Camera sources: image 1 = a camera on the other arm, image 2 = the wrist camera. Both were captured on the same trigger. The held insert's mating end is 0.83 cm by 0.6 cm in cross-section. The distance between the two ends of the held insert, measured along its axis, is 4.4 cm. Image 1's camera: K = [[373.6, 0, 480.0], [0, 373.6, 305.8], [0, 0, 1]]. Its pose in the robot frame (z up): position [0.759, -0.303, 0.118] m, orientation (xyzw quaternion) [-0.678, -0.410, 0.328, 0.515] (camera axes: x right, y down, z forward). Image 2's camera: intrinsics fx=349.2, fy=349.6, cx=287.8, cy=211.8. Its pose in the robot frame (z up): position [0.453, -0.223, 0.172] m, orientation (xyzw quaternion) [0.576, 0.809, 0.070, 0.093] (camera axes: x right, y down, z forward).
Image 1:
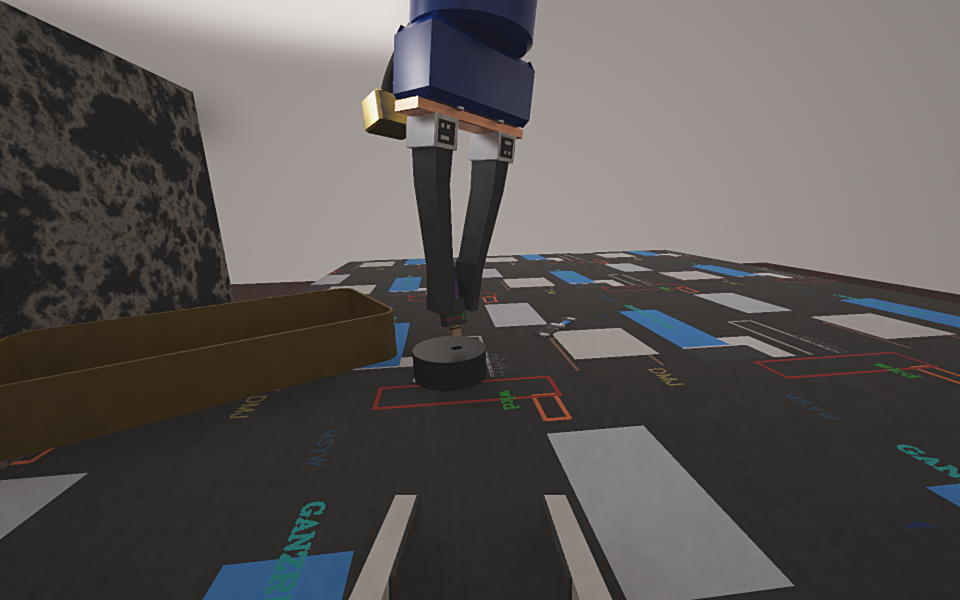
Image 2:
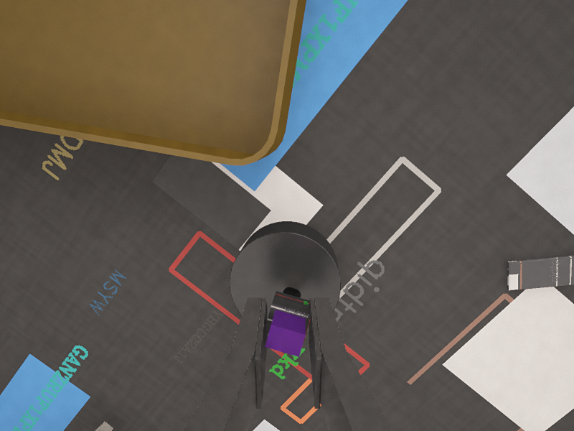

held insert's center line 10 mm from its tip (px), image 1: x=453, y=322
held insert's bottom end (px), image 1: x=456, y=336
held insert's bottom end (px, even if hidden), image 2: x=290, y=303
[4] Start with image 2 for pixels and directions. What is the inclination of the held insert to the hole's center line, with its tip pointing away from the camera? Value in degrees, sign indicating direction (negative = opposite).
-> 12
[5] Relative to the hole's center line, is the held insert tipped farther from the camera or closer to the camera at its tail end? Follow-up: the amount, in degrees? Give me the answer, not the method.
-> closer, 12°
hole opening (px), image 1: x=456, y=347
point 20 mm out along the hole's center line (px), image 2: x=288, y=315
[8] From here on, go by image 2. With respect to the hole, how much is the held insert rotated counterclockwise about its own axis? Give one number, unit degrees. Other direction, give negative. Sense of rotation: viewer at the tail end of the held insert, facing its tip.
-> 4
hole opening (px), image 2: x=291, y=294
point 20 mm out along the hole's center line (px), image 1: x=455, y=321
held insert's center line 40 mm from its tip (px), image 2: x=285, y=336
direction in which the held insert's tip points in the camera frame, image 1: [0.15, 0.98, 0.10]
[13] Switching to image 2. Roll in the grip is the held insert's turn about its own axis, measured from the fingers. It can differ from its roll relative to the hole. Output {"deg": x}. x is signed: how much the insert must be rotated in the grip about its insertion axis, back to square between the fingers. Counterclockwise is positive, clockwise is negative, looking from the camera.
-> {"deg": 15}
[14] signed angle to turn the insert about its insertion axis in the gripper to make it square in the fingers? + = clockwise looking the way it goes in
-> -15°
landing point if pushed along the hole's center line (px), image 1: x=456, y=347
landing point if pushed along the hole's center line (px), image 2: x=291, y=294
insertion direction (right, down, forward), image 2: [0.07, -0.22, 0.97]
